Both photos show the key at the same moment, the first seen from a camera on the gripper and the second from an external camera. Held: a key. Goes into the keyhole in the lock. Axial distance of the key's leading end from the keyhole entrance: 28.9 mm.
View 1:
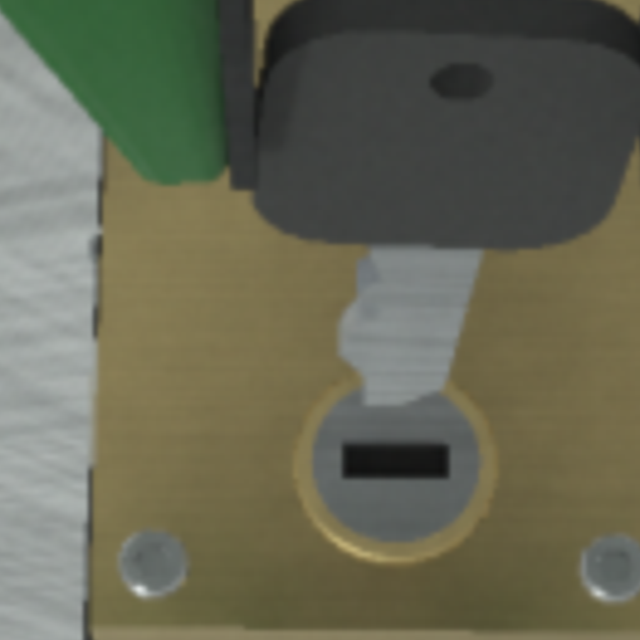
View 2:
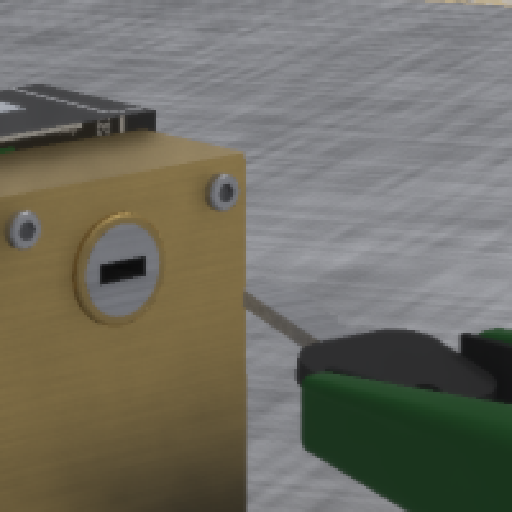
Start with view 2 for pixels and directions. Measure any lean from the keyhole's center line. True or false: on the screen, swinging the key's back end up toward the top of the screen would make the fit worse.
False
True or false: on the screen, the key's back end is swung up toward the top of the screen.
False
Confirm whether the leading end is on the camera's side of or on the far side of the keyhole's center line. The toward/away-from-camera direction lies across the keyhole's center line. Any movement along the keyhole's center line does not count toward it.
Far side
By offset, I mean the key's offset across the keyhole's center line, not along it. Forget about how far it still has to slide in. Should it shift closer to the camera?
Yes
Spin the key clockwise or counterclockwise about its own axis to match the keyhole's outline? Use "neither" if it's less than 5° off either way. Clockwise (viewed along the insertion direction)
neither
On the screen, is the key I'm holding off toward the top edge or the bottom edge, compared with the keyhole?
top
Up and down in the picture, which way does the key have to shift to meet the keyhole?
Down
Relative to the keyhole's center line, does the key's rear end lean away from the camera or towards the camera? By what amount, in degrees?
0°
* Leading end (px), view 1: [381, 389]
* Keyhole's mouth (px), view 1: [396, 460]
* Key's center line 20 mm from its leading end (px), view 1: [414, 249]
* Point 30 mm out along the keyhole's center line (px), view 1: [410, 355]
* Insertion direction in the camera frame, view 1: [-0.01, 0.22, 0.97]
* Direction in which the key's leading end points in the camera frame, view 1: [-0.10, 0.42, 0.90]
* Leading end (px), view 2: [255, 285]
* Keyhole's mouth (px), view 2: [122, 270]
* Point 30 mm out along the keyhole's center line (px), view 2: [249, 304]
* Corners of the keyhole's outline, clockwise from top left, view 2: [99, 264], [145, 255], [145, 275], [99, 285]
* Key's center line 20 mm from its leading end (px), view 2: [333, 338]
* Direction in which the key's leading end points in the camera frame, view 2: [-0.57, -0.38, 0.73]
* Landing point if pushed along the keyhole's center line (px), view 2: [133, 253]
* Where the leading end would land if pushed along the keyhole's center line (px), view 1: [371, 487]
